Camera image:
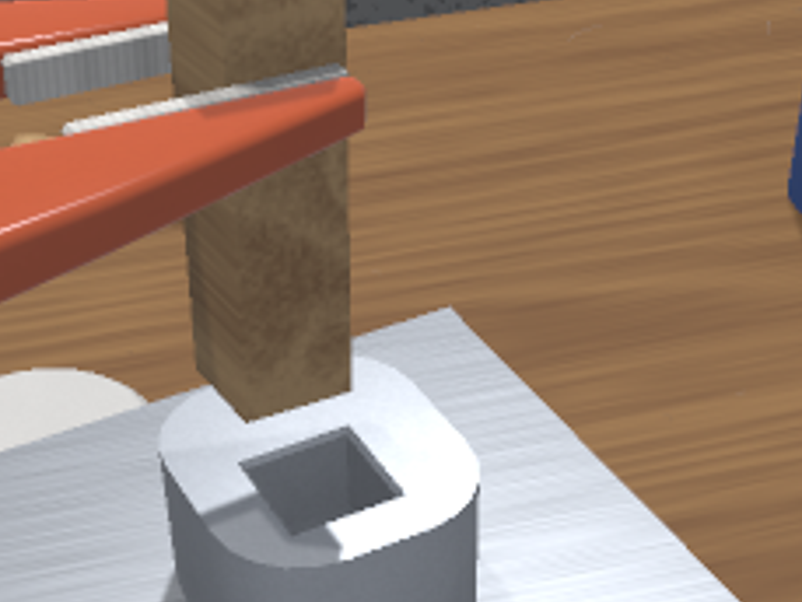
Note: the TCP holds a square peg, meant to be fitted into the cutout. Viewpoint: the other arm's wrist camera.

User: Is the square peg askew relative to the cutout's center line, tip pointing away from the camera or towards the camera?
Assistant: towards

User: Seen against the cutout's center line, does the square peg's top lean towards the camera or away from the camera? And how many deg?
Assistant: 5° away

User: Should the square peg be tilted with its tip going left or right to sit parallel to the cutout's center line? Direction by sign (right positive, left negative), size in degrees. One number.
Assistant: 1

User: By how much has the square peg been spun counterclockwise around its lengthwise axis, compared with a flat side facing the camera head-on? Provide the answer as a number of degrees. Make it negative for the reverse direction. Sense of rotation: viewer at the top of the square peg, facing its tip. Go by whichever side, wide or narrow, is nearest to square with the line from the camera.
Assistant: 25
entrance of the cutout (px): x=320, y=478
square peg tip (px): x=273, y=380
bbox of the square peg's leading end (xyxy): [195, 339, 352, 423]
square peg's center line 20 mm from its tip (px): x=264, y=211
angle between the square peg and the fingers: 90°
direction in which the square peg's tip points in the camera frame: [0.00, 0.80, 0.60]
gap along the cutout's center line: 14.1 mm
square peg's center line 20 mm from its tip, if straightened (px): x=260, y=220
